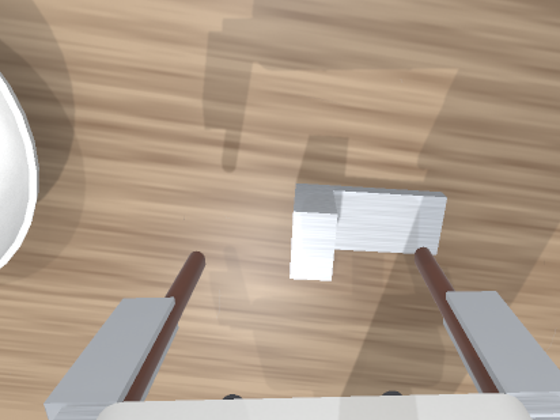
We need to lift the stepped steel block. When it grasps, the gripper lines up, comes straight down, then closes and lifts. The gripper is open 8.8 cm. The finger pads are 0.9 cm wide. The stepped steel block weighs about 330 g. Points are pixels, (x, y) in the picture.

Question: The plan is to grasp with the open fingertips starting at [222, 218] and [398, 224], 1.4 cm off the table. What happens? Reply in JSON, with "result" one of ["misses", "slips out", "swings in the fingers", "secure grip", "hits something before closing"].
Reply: {"result": "secure grip"}
